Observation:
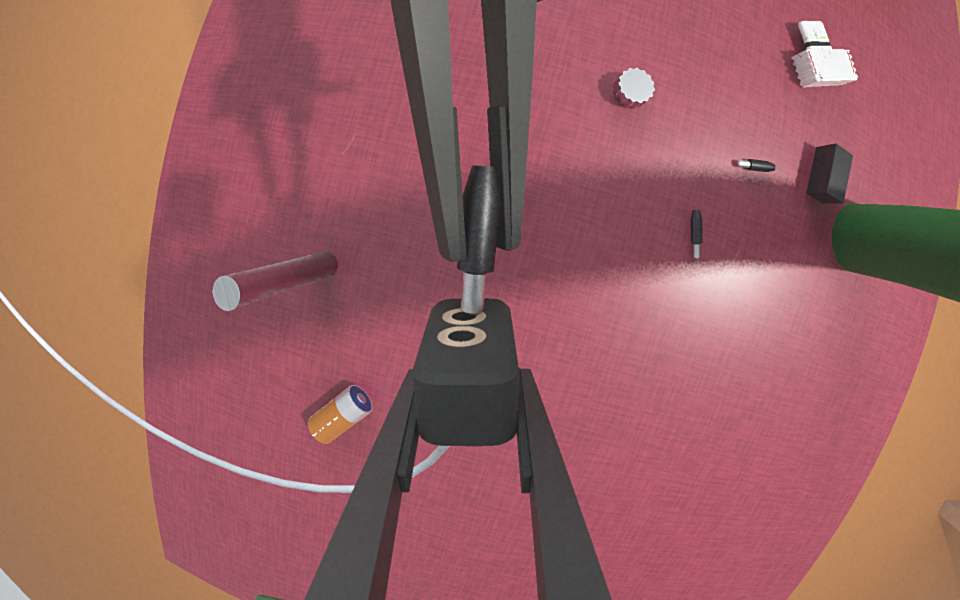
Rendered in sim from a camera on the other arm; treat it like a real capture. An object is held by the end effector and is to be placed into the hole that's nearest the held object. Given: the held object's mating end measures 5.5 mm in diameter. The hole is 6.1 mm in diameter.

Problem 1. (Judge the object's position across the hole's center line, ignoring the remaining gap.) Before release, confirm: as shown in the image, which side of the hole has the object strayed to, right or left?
Right

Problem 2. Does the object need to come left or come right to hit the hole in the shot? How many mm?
Left, 1.9 mm

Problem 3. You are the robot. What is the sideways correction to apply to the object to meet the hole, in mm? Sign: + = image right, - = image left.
-1.9 mm

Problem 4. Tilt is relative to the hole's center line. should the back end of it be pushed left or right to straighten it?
left

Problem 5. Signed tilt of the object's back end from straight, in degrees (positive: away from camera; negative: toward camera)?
+4°
